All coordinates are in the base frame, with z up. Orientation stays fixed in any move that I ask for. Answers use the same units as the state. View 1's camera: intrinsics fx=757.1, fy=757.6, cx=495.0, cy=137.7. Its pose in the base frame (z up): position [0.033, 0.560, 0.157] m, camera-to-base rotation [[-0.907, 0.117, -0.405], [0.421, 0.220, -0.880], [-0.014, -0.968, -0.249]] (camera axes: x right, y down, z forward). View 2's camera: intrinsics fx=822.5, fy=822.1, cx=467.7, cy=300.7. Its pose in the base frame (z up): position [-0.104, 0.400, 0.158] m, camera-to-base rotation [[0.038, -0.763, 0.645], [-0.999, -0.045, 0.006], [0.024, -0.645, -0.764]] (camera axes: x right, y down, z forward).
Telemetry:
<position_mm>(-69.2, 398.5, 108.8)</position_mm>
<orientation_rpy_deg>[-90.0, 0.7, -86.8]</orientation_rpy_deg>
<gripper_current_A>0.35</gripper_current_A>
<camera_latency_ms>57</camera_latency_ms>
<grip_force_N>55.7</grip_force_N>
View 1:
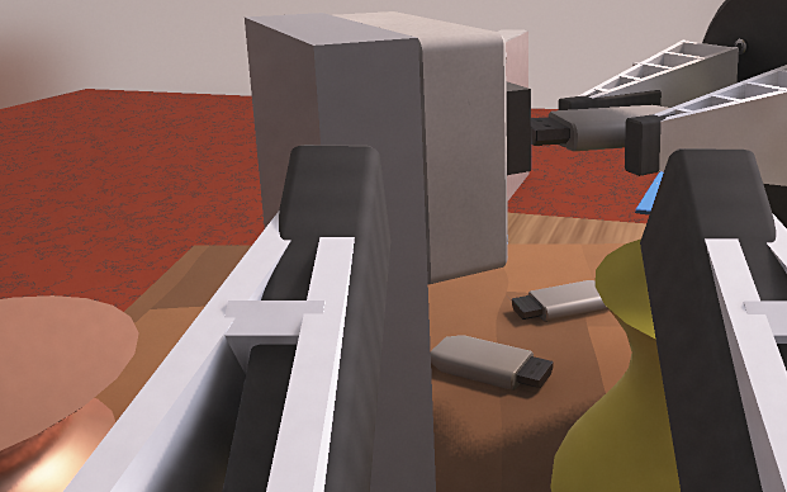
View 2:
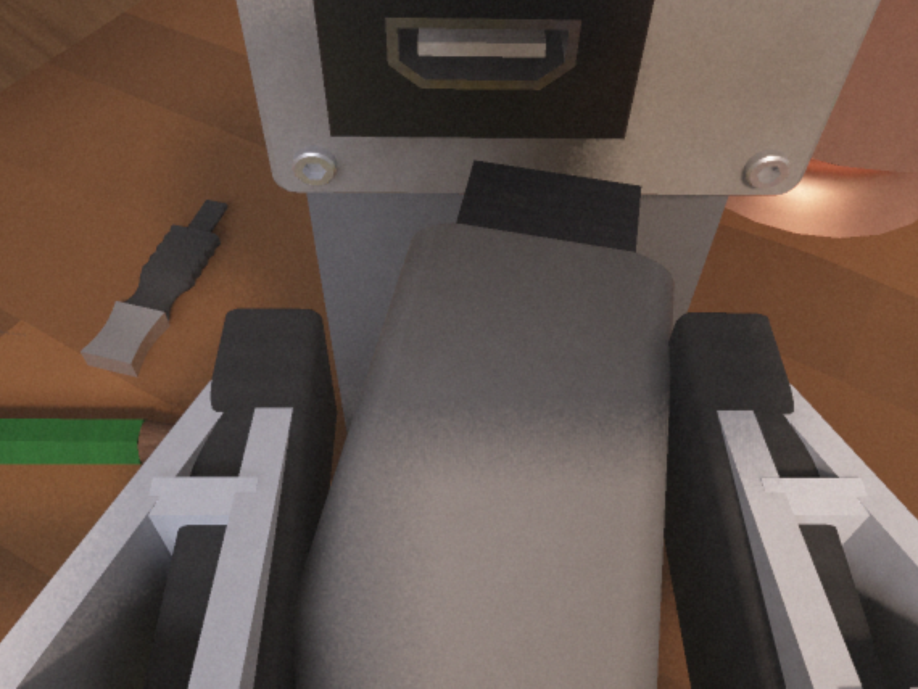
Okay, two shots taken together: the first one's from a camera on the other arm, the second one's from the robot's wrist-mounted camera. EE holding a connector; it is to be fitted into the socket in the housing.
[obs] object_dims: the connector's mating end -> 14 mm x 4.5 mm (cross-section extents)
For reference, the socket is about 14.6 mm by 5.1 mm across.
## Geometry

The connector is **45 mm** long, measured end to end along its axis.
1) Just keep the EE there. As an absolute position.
(-69.2, 398.5, 108.8)
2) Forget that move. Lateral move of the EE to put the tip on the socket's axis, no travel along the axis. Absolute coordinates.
(-69.5, 404.6, 115.1)
